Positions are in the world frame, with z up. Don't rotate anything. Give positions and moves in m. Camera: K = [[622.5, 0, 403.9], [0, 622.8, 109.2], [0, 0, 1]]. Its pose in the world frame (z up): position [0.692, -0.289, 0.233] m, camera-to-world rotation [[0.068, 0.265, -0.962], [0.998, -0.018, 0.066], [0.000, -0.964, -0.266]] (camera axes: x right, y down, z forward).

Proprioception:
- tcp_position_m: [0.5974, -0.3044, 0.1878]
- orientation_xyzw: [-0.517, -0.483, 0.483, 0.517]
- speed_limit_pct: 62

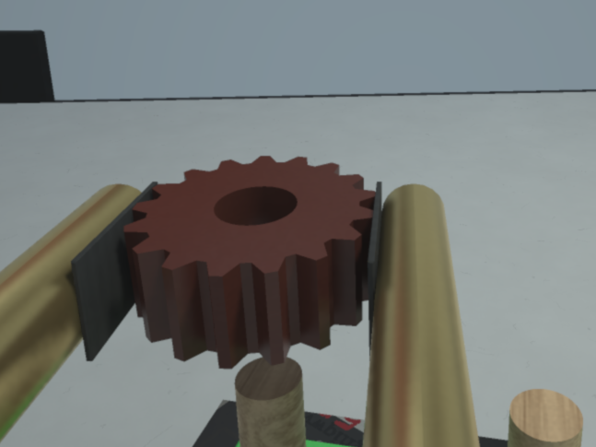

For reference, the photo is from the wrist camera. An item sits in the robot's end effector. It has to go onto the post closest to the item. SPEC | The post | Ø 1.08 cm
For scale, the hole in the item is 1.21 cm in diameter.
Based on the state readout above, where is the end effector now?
[0.5974, -0.3044, 0.1878]
